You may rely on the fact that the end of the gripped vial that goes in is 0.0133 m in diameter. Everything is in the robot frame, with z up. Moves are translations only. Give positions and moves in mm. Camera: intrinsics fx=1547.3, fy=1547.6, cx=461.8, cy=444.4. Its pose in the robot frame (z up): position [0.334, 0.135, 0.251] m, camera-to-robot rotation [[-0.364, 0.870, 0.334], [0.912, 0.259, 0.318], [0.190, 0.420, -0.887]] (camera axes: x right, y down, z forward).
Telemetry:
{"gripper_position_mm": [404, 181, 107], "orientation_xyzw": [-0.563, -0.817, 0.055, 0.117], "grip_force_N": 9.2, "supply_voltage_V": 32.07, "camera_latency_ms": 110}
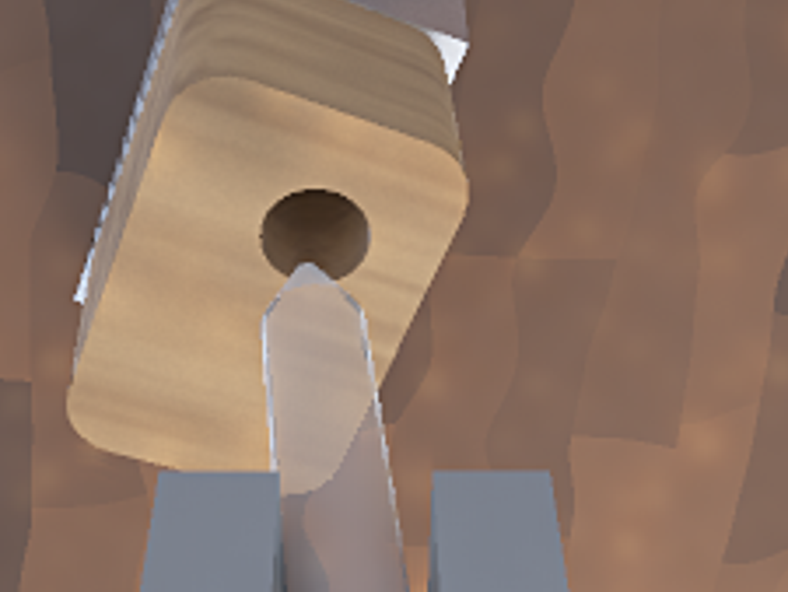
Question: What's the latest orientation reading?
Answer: [-0.563, -0.817, 0.055, 0.117]
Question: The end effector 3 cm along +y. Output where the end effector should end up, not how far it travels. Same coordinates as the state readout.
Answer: [404, 211, 107]
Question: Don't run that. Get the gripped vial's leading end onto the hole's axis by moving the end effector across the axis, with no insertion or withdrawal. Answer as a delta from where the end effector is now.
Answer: [-1, 1, 0]
